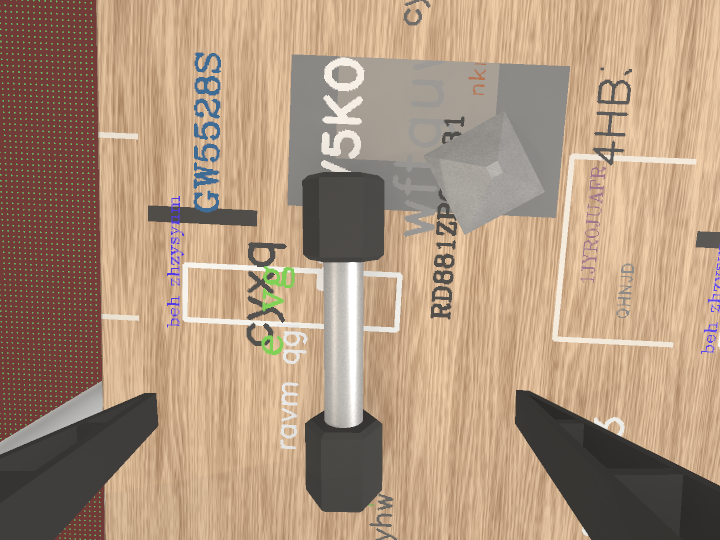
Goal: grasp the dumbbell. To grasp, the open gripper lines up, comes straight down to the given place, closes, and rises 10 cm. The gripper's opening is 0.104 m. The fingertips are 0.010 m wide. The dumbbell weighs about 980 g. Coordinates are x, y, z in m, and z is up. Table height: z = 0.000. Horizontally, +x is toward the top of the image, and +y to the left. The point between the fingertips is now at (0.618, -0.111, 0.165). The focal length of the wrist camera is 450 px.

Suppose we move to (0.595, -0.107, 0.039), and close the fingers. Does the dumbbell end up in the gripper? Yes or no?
No

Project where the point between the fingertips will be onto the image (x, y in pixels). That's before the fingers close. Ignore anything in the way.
(343, 356)

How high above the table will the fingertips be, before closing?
0.039 m

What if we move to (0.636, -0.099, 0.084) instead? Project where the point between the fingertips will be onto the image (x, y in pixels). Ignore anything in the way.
(322, 298)

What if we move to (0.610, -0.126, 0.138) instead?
(384, 398)

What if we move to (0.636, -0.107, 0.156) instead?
(324, 339)

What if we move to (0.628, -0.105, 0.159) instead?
(316, 365)
